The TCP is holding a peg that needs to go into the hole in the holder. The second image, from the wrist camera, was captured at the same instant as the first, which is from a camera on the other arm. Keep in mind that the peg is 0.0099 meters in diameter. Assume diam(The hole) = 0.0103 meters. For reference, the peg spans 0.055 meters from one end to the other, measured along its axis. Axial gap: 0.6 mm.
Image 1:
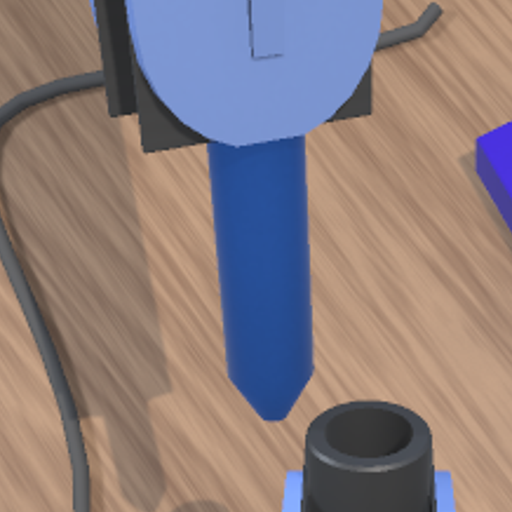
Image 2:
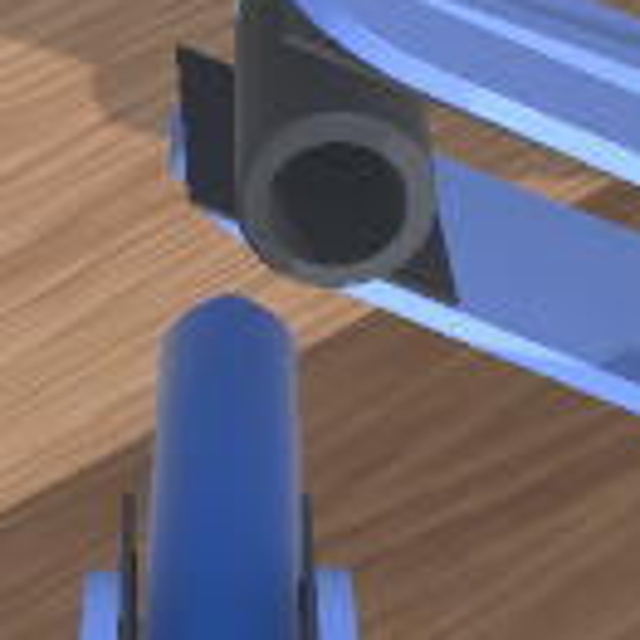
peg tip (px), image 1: (273, 414)
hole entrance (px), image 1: (368, 432)
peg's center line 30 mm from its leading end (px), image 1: (257, 164)
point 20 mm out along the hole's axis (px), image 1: (368, 274)
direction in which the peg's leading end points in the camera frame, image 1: [0.01, 0.81, 0.58]
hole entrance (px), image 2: (336, 205)
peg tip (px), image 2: (230, 311)
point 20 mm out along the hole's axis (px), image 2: (347, 365)
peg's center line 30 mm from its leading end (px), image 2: (223, 571)
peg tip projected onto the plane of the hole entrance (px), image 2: (230, 307)
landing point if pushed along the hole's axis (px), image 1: (273, 418)
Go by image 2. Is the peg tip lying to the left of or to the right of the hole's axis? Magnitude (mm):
left, 8 mm
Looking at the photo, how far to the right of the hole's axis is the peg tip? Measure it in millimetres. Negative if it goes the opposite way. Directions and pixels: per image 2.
-8
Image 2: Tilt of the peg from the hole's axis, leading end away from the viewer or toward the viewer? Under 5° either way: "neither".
neither
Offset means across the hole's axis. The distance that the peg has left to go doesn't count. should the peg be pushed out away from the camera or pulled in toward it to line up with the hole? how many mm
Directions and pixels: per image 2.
pulled in toward the camera, 8 mm
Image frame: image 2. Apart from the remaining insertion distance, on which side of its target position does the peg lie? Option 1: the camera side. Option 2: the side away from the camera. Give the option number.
2
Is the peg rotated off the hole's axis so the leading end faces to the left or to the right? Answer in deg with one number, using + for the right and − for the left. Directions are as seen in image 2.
1
